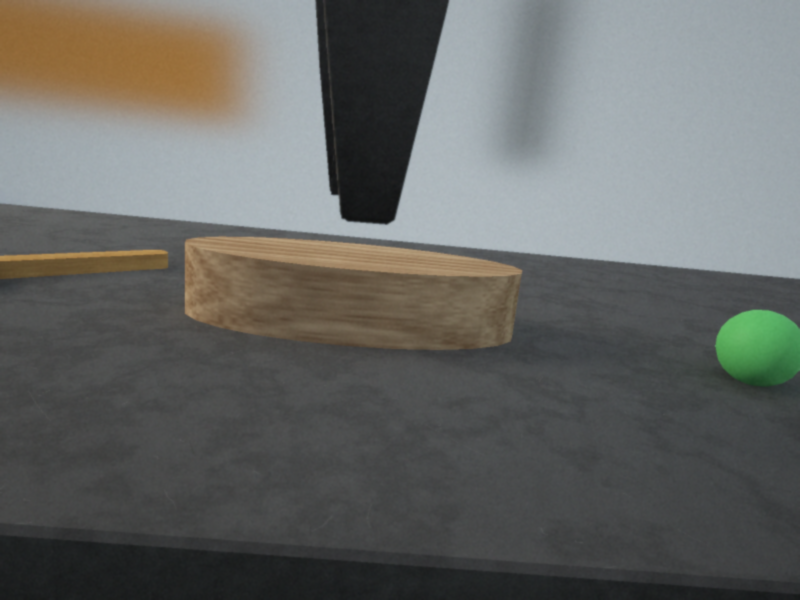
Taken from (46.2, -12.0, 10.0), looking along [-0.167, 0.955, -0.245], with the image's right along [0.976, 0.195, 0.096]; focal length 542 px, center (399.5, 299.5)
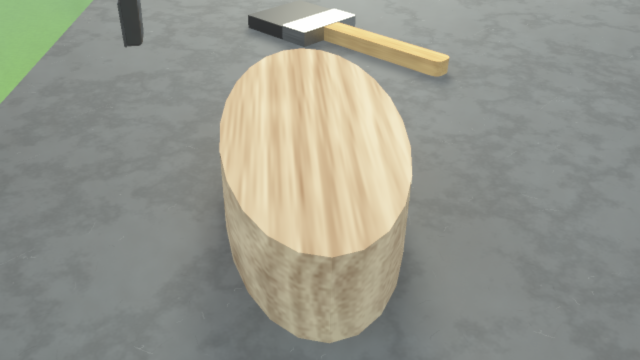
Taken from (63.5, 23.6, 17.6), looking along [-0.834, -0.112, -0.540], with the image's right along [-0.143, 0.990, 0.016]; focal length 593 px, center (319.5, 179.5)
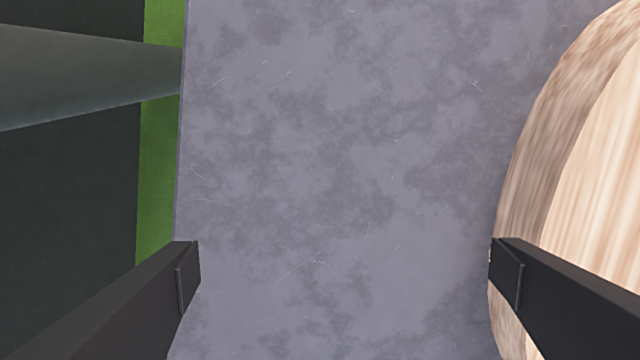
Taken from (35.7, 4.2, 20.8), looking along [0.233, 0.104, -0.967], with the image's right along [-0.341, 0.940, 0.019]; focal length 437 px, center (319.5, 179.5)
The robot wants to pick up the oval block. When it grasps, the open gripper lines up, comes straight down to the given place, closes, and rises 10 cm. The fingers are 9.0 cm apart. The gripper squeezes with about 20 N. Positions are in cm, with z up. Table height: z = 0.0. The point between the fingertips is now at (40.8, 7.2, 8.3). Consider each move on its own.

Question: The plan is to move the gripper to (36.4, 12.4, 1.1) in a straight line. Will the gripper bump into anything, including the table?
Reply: Yes

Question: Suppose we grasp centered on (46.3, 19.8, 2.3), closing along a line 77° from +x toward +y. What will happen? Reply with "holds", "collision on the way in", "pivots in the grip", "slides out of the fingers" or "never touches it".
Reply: slides out of the fingers
